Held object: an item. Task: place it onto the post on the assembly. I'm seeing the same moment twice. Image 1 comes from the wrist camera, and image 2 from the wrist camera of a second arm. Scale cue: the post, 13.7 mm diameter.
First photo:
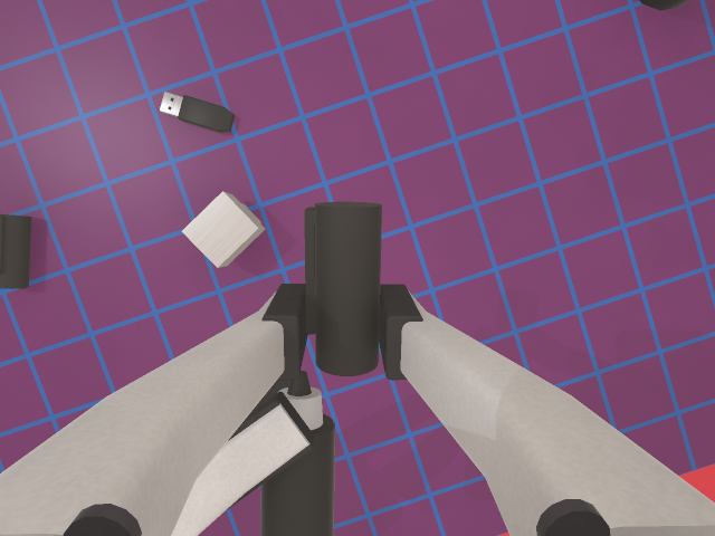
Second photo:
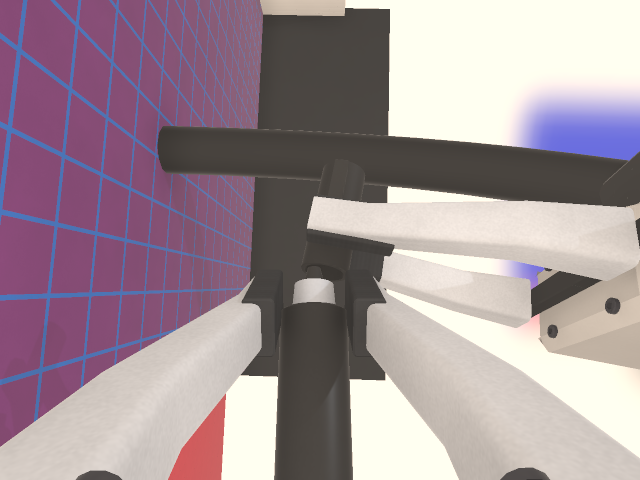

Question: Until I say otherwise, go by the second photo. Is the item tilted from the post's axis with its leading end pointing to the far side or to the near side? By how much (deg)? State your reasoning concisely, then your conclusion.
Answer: Leading end at (324, 272)
30 mm back along its center line: (338, 201)
If it were straight, that would be at (323, 200)
The difference has a component of 0.3 px to the near side
At about 1.35 px/mm, that's 0.3 / 1.35 = 0.2 mm
Its back end leans asin(0.2 / 30) = 0° that way
=> 0°

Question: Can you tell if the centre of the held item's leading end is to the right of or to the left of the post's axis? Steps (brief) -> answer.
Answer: Leading end at (324, 272), post at (314, 268)
Gap along the axis ≈ 3.8 mm
Pushed straight on, it lands at (324, 282)
Its miss has a component of 10.2 px right
Scale that way ≈ 2.95 px/mm
Offset = 10.2 / 2.95 = 3.5 mm
=> right

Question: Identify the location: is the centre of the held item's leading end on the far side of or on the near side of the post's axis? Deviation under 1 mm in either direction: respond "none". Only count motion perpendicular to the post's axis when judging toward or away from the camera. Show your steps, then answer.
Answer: The second photo: leading end at (324, 272), post at (314, 268)
The first photo: leading end at (347, 362), post at (299, 372)
Let g be the gap along the axis, d the offset away from the second photo's camera, and s the offset to the right in the second photo
s ≈ 3.5 mm
In the second photo it looks -1.5 mm out along the axis: 0.93 g - 0.37 d + 0.01 s = -1.5
In the first photo it looks 12.9 mm across the axis (right is positive): 0.99 d - 0.11 s = 12.9
Solving: g = 3.7 mm, d = 13.4 mm
=> far side

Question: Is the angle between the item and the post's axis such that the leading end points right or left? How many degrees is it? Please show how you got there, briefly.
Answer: Leading end at (324, 272)
30 mm back along its center line: (338, 201)
If it were straight, that would be at (323, 200)
The difference has a component of 14.8 px right
At about 2.57 px/mm, that's 14.8 / 2.57 = 5.8 mm
Its back end leans asin(5.8 / 30) = 11° that way, so its leading end points left
=> left, 11°
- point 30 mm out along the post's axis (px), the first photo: (301, 266)
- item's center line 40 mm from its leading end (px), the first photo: (348, 217)
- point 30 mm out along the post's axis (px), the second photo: (314, 190)
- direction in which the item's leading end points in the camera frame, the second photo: [-0.19, 0.89, -0.42]
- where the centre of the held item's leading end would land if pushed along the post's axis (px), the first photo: (346, 376)

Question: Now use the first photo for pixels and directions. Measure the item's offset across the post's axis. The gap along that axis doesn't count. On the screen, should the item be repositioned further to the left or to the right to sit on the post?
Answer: It should be repositioned further to the left.

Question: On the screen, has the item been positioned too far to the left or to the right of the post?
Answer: It has been positioned too far to the right.

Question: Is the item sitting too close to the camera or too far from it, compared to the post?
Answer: Too close

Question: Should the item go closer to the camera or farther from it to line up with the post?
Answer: Farther

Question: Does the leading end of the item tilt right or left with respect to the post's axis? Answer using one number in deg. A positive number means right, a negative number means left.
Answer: 1
